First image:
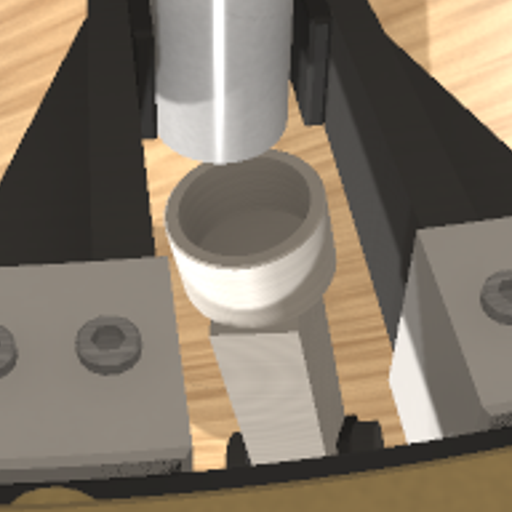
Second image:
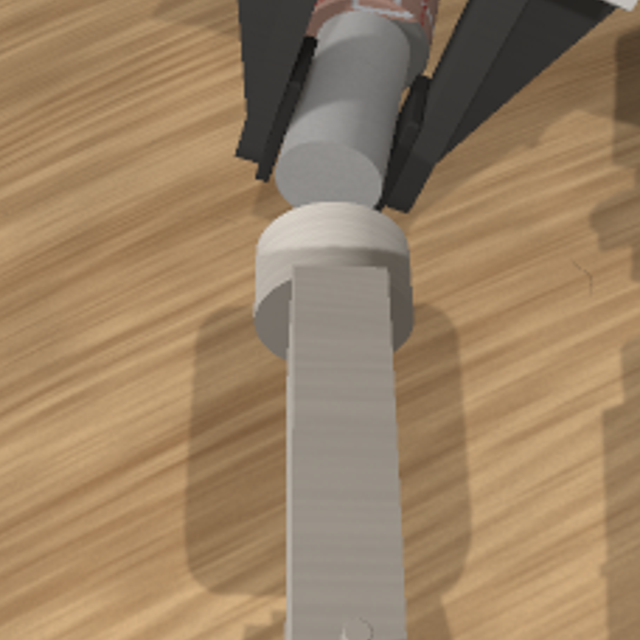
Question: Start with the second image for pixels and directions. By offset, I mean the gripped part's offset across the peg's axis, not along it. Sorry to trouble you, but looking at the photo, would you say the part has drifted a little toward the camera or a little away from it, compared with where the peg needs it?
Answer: toward
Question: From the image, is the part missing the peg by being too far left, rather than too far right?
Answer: No
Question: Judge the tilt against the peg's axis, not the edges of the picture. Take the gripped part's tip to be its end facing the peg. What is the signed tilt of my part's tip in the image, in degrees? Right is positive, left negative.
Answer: -10°
